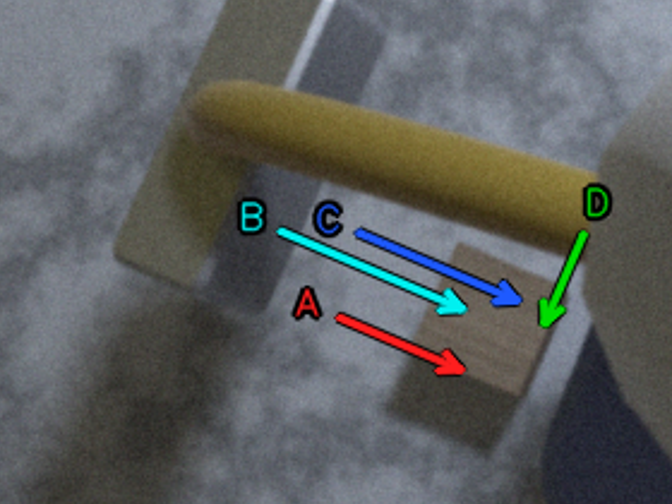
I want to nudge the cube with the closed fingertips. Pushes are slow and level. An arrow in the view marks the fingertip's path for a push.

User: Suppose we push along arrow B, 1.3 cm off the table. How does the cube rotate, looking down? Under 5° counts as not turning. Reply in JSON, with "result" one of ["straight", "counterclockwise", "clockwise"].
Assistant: {"result": "straight"}
